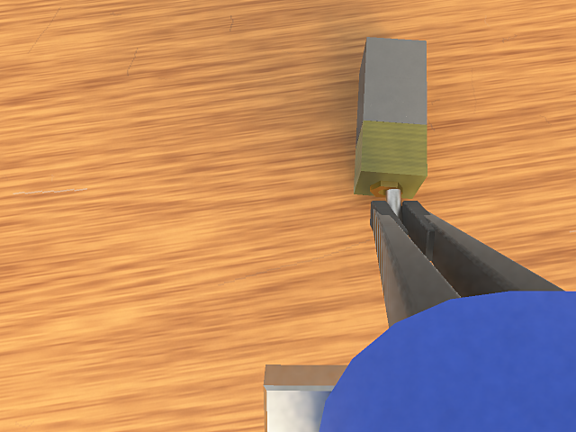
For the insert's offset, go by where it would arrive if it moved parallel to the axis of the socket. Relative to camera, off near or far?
Near

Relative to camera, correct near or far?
Far

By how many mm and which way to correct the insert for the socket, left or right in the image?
2.8 mm left

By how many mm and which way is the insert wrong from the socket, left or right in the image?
2.8 mm right

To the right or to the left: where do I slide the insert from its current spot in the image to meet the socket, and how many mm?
To the left, 2.8 mm
